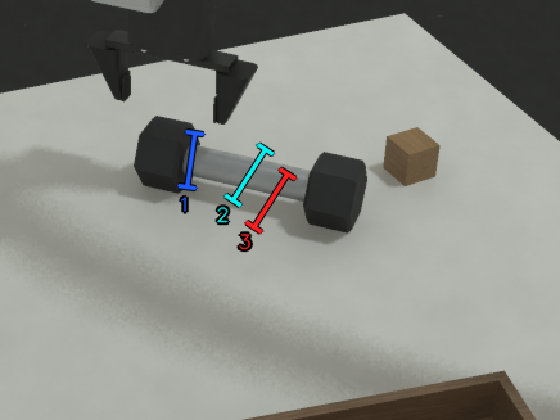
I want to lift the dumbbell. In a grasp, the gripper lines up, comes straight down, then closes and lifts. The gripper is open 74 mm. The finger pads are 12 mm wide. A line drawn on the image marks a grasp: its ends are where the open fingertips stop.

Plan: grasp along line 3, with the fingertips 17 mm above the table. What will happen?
It swings in the fingers, since they grip too far from its center of mass.
